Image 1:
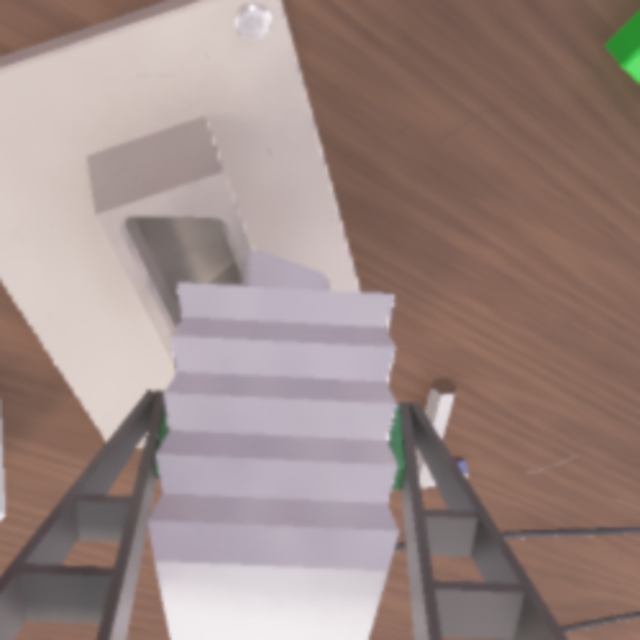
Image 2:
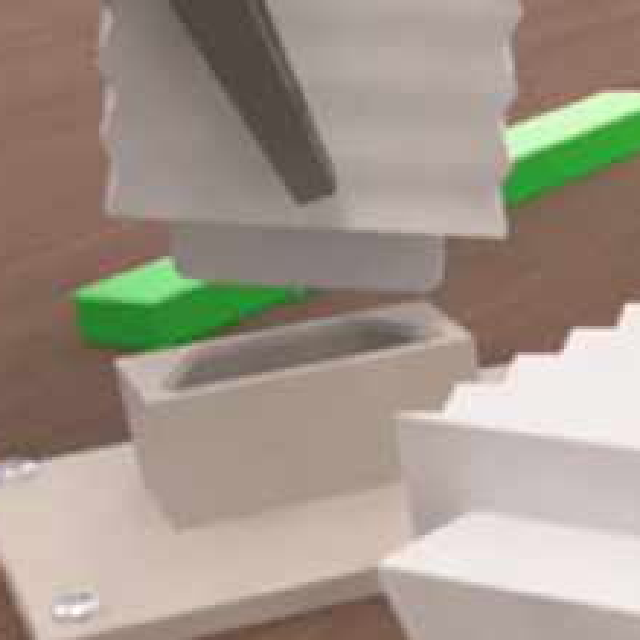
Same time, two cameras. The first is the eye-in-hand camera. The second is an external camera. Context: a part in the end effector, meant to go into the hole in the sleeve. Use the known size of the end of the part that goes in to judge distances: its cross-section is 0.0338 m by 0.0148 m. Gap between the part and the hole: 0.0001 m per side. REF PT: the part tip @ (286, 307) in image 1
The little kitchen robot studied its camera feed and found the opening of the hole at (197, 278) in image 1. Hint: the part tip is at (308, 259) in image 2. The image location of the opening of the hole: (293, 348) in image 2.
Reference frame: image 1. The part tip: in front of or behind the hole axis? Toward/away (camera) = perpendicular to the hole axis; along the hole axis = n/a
Behind
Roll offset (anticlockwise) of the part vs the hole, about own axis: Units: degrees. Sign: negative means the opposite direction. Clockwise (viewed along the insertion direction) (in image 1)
-15
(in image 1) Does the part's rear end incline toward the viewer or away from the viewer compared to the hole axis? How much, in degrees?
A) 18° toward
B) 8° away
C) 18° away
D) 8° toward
B
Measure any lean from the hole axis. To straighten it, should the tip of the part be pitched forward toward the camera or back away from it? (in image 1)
The tip should be pitched back away from the camera.
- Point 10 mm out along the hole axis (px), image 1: (206, 317)
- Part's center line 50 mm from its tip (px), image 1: (272, 575)
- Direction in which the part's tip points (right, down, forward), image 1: [0.02, -0.84, 0.55]
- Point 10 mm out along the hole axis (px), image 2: (279, 271)
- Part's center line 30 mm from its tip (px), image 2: (309, 43)
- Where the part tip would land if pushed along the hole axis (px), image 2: (318, 315)
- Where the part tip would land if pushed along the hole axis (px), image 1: (277, 280)
